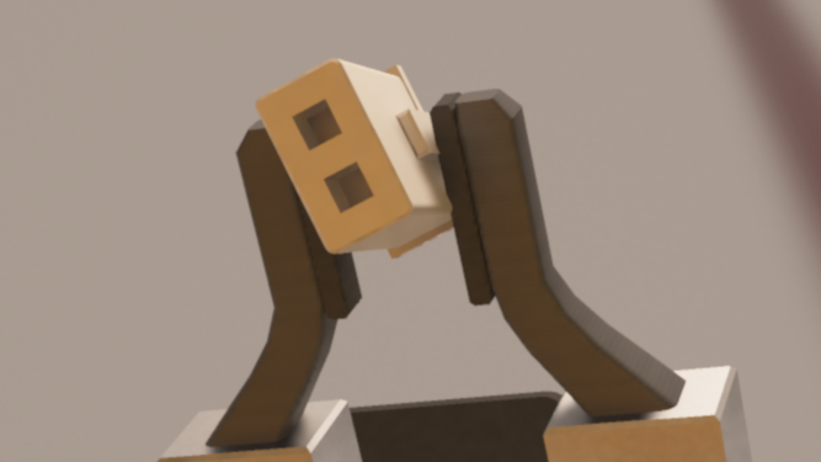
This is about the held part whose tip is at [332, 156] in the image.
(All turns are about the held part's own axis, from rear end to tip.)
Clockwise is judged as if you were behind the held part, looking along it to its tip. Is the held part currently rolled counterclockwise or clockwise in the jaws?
clockwise
